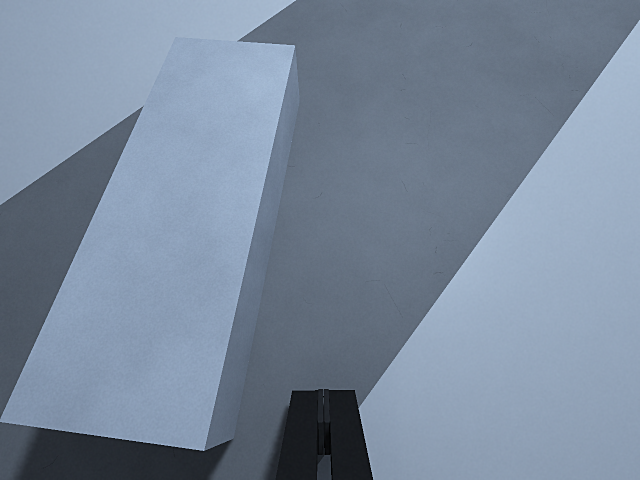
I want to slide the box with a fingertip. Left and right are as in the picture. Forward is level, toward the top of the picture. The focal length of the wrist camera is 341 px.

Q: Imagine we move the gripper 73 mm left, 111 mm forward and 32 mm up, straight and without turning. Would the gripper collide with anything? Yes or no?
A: Yes

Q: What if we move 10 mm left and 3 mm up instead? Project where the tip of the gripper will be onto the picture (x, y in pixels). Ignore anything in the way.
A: (299, 403)
